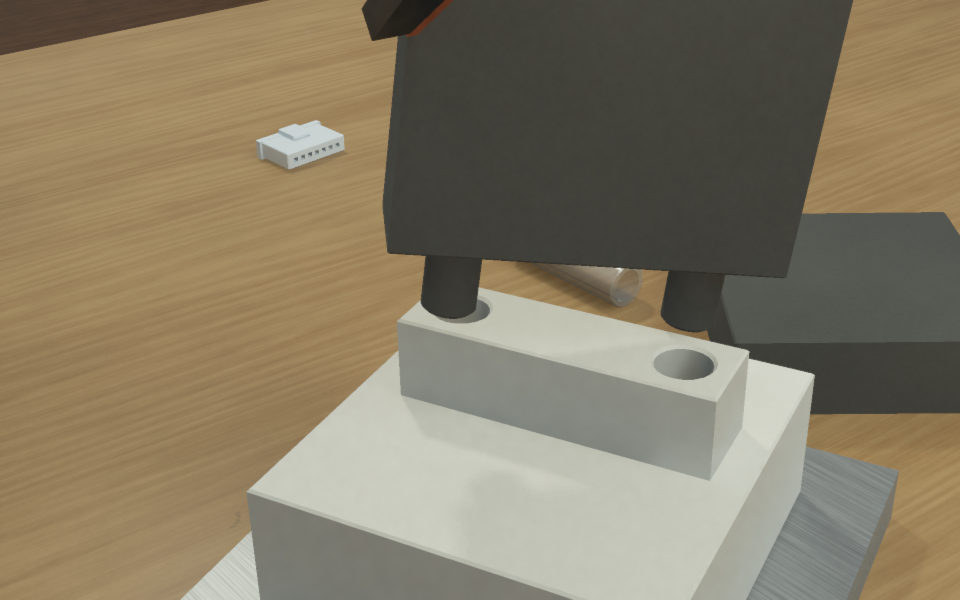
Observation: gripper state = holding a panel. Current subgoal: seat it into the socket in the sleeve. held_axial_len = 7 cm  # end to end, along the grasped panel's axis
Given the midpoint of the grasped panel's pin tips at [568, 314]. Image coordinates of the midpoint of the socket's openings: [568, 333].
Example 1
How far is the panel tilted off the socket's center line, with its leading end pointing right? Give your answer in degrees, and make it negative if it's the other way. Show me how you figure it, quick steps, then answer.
Leading end at [568, 314]
30 mm back along its center line: [599, 128]
If it were straight, that would be at [572, 131]
The difference has a component of 27.5 px right
At about 7.03 px/mm, that's 27.5 / 7.03 = 3.9 mm
Its tail end leans asin(3.9 / 30) = 7° that way, so its leading end points left
Final answer: -7
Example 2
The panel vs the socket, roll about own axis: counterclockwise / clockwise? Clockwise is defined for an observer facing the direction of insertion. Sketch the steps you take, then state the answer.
Across its leading end, its midline runs from [421, 306] to [712, 322]
Matched to the socket, that would run from [439, 271] to [709, 360]
So it's rolled about 33° counterclockwise
Final answer: counterclockwise
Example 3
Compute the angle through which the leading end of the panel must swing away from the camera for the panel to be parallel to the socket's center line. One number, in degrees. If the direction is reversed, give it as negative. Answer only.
4
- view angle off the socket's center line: 59°
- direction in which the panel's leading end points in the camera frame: [-0.12, 0.89, 0.44]
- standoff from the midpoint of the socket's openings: 3.4 mm
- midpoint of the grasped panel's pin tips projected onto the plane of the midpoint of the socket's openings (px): [568, 333]
